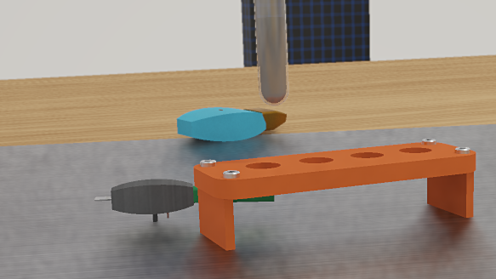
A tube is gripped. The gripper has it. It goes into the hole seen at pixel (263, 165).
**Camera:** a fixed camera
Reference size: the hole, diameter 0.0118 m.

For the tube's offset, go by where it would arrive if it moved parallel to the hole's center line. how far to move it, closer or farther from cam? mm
closer, 8.9 mm
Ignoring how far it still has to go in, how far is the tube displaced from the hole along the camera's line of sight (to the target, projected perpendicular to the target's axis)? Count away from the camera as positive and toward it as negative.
+8.9 mm
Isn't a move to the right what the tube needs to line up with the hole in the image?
No
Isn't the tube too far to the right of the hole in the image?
Yes
